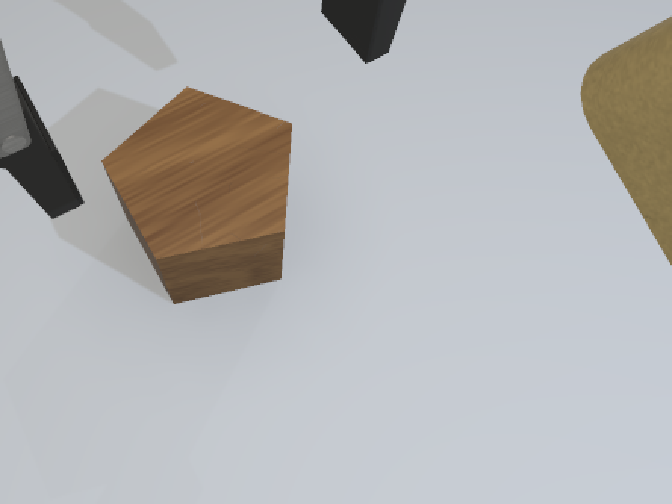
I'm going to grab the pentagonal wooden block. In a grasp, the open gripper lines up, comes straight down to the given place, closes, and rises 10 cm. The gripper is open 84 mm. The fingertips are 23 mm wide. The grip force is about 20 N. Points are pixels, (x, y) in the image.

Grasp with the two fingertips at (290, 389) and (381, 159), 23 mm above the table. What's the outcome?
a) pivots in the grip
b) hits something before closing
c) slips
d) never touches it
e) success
d
